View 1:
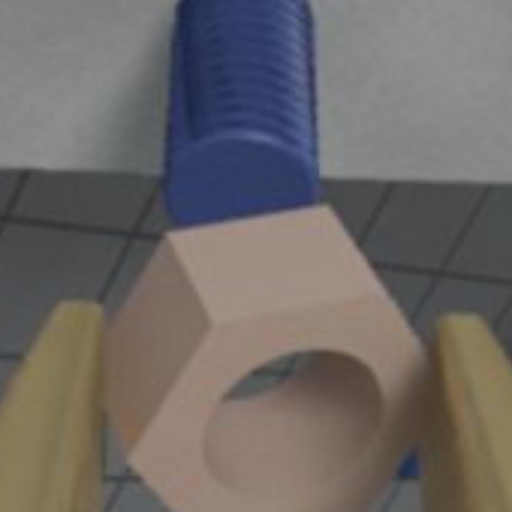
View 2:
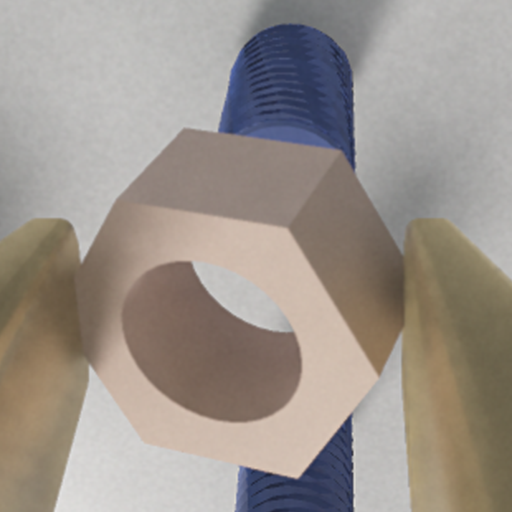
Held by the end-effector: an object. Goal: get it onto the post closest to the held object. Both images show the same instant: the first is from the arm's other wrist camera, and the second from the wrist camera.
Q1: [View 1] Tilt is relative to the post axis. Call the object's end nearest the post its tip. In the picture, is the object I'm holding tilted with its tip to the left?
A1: Yes
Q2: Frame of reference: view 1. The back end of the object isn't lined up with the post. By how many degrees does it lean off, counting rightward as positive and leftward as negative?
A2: +19°
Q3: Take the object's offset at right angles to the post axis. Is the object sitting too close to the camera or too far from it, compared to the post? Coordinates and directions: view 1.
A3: Too far
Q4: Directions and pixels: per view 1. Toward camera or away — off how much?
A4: 1.1 mm away from the camera.
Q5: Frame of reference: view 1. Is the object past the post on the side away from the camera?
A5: Yes
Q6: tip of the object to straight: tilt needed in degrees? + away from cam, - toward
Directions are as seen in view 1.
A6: -4°
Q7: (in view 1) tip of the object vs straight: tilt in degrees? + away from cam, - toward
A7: +4°
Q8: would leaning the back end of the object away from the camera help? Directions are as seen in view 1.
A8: yes
